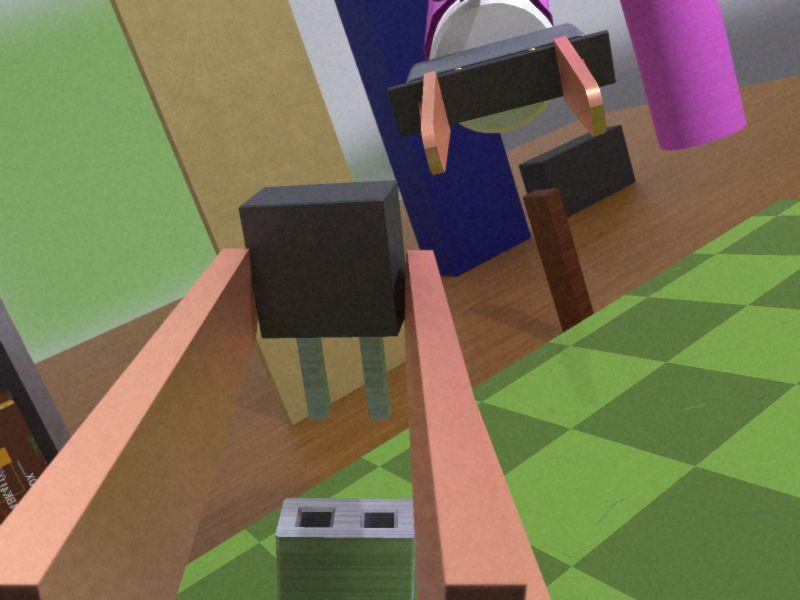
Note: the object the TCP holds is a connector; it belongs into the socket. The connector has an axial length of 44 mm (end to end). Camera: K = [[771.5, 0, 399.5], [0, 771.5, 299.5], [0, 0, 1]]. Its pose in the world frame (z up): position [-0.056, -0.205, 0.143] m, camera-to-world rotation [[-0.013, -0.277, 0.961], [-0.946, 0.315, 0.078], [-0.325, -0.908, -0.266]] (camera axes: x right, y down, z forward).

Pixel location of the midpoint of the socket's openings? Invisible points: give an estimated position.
(347, 517)

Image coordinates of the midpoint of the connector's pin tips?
(350, 414)

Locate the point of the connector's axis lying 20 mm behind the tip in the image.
(337, 320)

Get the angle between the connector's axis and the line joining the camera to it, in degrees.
60

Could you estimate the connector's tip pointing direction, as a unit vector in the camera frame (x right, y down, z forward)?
[0.09, 0.92, 0.37]

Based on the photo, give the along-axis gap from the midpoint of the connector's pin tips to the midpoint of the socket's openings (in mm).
17

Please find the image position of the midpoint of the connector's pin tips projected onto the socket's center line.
(347, 435)

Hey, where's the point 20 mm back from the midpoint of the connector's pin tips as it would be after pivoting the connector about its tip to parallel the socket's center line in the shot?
(350, 315)

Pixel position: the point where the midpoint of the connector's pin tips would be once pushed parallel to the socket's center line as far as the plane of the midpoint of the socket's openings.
(350, 491)

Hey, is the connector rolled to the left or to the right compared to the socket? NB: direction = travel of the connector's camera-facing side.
left

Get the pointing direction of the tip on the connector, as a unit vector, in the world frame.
[0.10, 0.23, -0.97]

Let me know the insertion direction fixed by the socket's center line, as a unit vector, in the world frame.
[0.00, 0.34, -0.94]

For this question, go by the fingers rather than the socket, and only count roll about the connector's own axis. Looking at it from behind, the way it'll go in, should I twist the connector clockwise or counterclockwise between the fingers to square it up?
counterclockwise

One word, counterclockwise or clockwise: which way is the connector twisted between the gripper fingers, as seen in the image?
clockwise

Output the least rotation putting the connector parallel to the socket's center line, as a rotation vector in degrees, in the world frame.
[7, 5, 2]

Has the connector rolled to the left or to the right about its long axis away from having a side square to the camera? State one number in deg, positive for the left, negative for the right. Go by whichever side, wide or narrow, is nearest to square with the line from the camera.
+17

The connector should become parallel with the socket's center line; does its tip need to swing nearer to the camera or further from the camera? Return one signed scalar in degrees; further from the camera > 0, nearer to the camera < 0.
-5

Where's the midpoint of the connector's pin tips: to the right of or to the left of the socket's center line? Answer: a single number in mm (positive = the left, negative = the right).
-1

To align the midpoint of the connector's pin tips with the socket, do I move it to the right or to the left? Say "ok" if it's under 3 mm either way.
ok

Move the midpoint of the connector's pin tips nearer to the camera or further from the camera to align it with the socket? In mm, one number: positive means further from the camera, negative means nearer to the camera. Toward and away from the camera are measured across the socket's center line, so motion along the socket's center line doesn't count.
-9

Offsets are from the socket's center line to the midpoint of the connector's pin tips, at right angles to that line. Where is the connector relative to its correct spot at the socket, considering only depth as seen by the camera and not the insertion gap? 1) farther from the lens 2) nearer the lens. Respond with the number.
1

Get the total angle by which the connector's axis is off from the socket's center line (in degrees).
9
